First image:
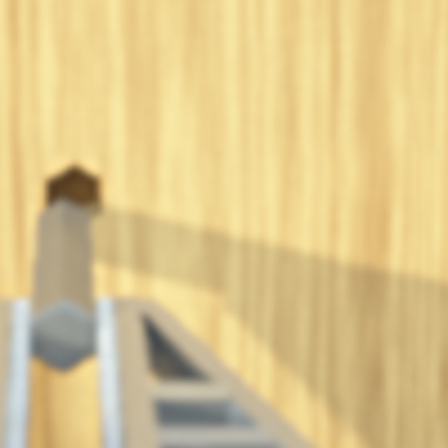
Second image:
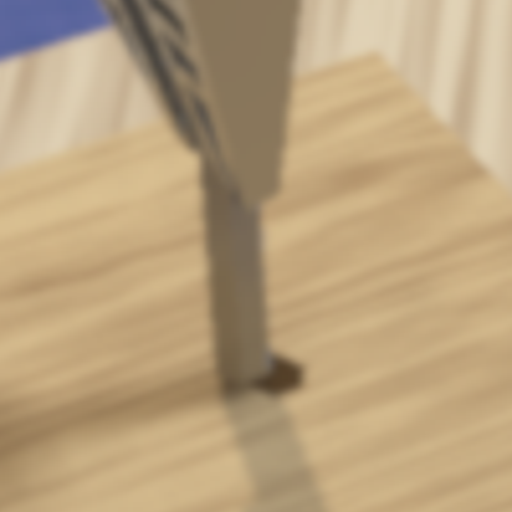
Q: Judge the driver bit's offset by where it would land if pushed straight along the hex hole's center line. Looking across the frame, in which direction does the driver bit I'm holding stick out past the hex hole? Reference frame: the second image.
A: To the left.

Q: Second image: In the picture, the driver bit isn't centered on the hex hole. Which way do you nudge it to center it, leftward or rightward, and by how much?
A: Rightward, 3.5 mm

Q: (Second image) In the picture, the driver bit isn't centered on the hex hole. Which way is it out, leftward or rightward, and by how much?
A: Leftward, 3.5 mm

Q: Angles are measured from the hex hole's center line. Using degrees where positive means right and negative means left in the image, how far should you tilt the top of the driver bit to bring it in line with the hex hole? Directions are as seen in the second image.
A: 5°

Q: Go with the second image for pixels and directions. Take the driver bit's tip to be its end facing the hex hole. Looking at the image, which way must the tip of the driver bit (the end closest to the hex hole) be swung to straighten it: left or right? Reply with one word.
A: left

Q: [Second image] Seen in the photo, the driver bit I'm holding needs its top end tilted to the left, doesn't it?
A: No
